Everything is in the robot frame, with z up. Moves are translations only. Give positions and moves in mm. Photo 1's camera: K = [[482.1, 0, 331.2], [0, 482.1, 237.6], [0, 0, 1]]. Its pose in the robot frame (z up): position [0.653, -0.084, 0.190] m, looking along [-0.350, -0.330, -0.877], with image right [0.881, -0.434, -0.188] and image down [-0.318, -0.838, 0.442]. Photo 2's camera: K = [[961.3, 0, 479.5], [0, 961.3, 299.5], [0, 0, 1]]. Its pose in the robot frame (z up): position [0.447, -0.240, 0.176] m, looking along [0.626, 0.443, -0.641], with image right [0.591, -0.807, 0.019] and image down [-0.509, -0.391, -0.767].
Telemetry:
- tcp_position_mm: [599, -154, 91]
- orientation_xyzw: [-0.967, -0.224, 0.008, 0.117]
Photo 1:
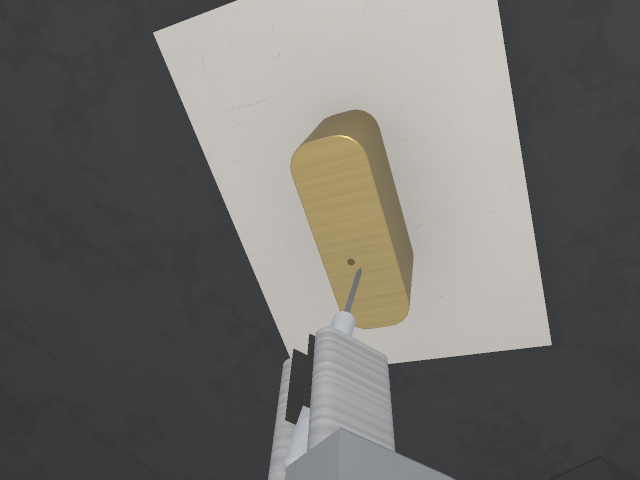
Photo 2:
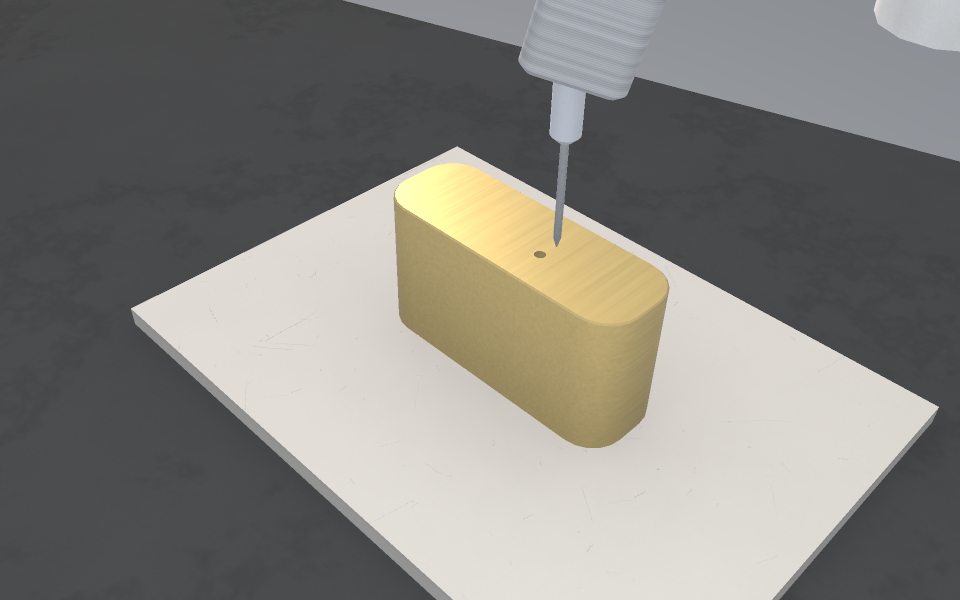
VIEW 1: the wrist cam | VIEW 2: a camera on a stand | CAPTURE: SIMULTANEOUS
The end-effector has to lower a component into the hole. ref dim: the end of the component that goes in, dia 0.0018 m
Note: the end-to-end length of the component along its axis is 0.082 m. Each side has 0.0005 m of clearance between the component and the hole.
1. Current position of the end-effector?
[599, -154, 91]

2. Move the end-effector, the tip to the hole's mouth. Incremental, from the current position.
[-3, 2, -2]

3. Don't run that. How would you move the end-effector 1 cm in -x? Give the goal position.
[589, -154, 91]
